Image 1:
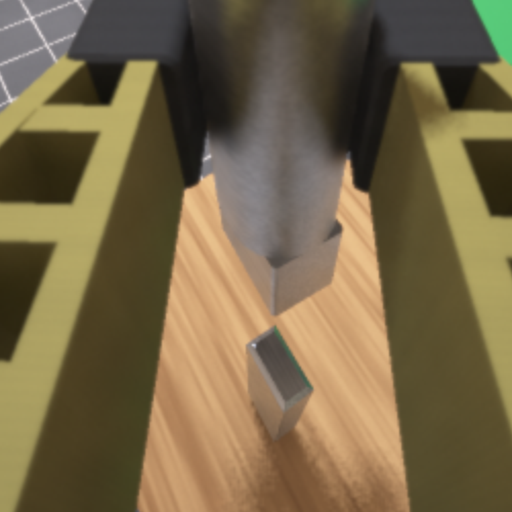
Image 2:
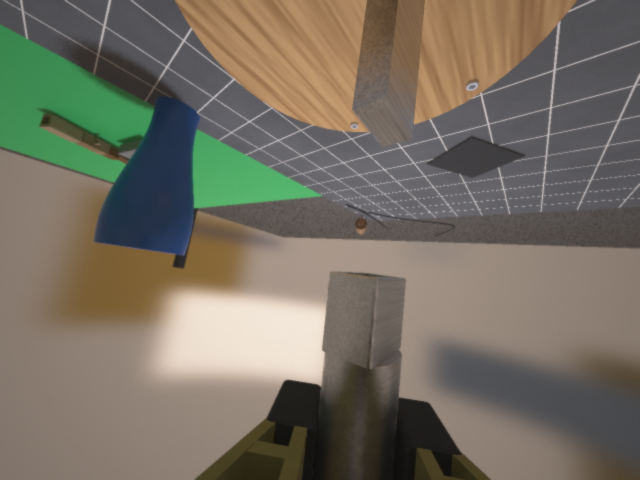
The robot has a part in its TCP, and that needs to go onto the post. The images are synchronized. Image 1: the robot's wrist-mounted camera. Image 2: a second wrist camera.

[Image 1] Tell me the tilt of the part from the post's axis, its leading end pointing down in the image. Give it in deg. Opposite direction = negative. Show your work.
Leading end at (274, 253)
30 mm back along its center line: (276, 136)
If it were straight, that would be at (283, 151)
The difference has a component of 15.8 px up in the image
At about 7.02 px/mm, that's 15.8 / 7.02 = 2.3 mm
Its tail end leans asin(2.3 / 30) = 4° that way, so its leading end points down in the image
Answer: 4

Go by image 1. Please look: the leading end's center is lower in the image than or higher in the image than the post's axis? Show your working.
Leading end at (274, 253), post at (279, 365)
Gap along the axis ≈ 28.9 mm
Pushed straight on, it lands at (270, 307)
Its miss has a component of 57.5 px up in the image
Scale that way ≈ 5.44 px/mm
Offset = 57.5 / 5.44 = 10.6 mm
Answer: higher

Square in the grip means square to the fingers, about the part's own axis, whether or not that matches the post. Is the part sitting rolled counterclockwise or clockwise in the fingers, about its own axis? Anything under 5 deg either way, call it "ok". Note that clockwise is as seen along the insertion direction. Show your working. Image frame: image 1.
Across its leading end, its midline runs from (245, 269) to (303, 237)
Square in the fingers, that would run from (240, 251) to (309, 254)
So it's rolled about 32° counterclockwise
Answer: counterclockwise

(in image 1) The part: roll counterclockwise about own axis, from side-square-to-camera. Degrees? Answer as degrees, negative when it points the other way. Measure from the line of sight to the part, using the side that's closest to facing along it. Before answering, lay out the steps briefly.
Across its leading end, its midline runs from (245, 269) to (303, 237)
Square to the camera, that would run from (240, 251) to (309, 254)
So it's rolled about 32° counterclockwise
Answer: 32

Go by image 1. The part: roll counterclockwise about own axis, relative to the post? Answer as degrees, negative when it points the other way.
-3

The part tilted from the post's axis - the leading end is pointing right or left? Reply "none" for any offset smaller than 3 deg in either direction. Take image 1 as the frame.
none

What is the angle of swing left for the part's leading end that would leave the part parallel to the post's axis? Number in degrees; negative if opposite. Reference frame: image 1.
1

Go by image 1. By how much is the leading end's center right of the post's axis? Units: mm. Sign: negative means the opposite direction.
-1.4

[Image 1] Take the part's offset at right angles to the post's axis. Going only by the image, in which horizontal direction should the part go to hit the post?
Rightward

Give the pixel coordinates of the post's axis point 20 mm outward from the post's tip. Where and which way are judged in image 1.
(284, 338)

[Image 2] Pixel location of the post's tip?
(383, 129)

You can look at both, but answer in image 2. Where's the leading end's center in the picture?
(370, 274)

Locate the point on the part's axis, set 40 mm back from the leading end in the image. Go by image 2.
(353, 463)

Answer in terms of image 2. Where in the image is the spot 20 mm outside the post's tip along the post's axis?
(372, 225)

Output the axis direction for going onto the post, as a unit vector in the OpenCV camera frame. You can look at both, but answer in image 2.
[0.14, -0.98, 0.15]

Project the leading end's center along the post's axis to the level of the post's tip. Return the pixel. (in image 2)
(383, 157)

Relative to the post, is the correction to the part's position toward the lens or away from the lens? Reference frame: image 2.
Toward the lens

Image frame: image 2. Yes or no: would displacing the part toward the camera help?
Yes

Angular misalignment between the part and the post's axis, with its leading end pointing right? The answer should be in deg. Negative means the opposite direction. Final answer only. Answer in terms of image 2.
-1

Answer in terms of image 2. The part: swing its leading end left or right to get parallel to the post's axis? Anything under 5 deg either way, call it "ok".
ok
